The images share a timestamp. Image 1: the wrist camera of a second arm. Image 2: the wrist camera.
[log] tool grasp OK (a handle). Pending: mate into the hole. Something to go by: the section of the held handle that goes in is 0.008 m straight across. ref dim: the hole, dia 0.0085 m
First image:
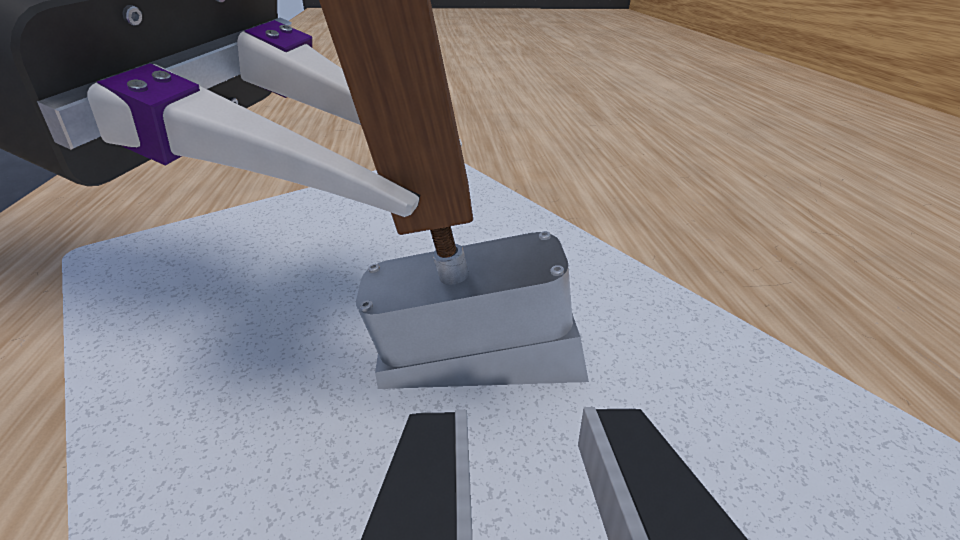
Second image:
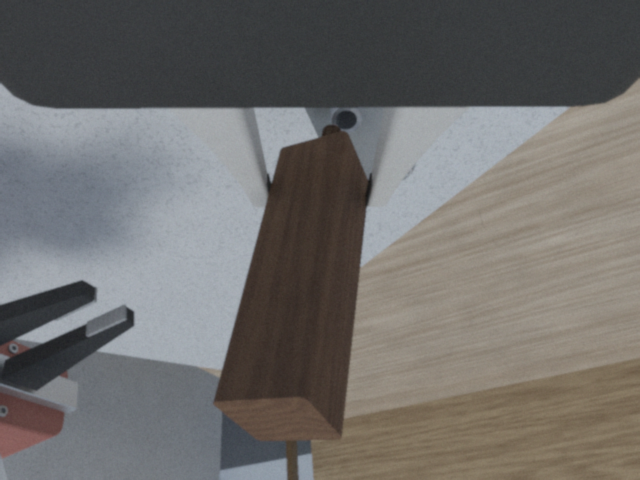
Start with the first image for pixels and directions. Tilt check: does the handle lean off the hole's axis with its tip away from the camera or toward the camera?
Away

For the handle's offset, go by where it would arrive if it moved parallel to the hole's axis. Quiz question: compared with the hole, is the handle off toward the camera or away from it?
Toward it

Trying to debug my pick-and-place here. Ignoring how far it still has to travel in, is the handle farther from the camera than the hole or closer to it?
Closer
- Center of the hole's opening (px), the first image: (447, 251)
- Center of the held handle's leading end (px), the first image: (446, 251)
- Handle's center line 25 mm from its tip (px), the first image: (432, 199)
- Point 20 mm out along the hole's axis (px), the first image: (436, 208)
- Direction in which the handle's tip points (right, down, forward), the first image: [0.16, 0.69, 0.71]
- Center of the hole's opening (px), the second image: (346, 120)
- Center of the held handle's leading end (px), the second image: (332, 132)
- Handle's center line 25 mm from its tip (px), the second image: (324, 172)
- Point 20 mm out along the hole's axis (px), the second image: (348, 147)
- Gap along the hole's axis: 5 mm
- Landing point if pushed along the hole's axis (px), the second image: (331, 126)
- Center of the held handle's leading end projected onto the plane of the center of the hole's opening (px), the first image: (449, 260)

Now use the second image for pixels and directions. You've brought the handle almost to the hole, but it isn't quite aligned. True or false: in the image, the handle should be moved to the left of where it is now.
False
